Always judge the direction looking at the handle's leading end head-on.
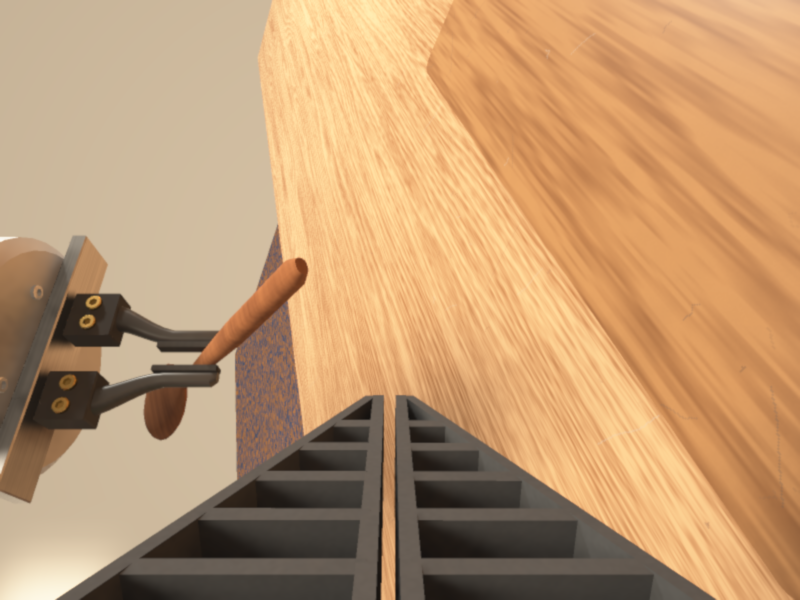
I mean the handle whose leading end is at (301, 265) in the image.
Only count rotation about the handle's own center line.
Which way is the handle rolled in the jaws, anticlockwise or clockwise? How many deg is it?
anticlockwise, 19.8°
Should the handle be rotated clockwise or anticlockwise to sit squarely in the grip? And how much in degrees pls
clockwise, 19.8°
